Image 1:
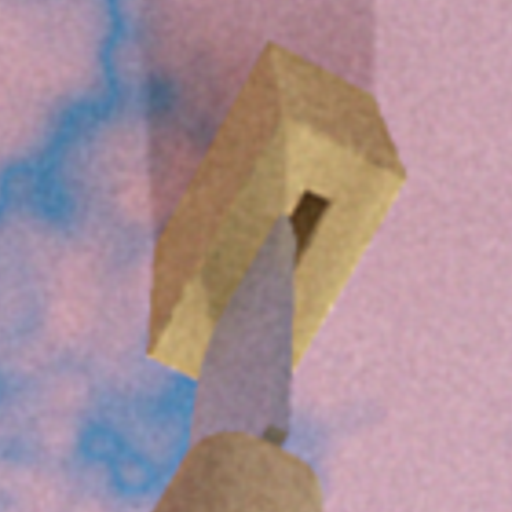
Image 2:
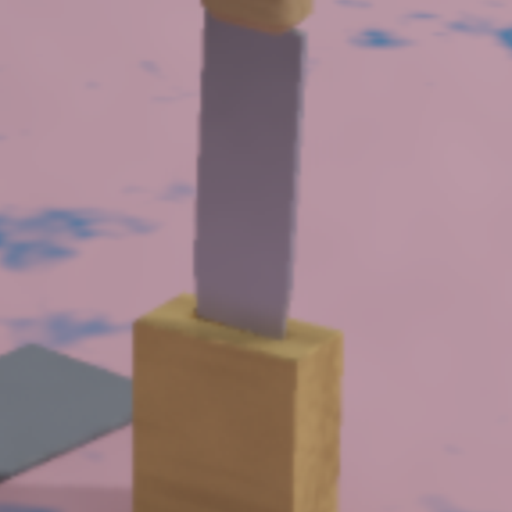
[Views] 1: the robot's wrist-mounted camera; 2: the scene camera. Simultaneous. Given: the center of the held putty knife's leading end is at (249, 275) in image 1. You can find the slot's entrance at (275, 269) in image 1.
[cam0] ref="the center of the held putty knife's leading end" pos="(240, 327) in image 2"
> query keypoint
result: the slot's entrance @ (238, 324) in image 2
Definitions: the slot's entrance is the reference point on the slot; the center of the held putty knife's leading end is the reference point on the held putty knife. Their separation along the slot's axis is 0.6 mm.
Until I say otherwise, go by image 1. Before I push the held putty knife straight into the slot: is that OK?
No. Tilt the held putty knife's back end 4 degrees to the right, pivoting on its tip. Shift the held putty knife 2.5 mm to the right. Then guide it straight in.

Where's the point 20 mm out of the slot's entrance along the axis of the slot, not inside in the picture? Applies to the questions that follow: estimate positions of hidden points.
(286, 348)

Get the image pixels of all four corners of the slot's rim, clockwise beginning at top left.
(305, 188), (330, 201), (246, 347), (222, 335)

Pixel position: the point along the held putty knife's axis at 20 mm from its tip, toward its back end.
(241, 362)

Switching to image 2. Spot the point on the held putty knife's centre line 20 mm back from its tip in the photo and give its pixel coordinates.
(246, 198)

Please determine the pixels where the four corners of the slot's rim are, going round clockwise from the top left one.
(184, 315), (194, 309), (293, 333), (283, 339)

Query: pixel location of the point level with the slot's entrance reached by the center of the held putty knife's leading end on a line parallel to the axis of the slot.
(240, 331)

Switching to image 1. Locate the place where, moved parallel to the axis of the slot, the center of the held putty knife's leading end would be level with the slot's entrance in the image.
(249, 273)

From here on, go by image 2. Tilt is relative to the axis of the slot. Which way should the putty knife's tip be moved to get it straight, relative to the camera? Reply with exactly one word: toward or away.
toward
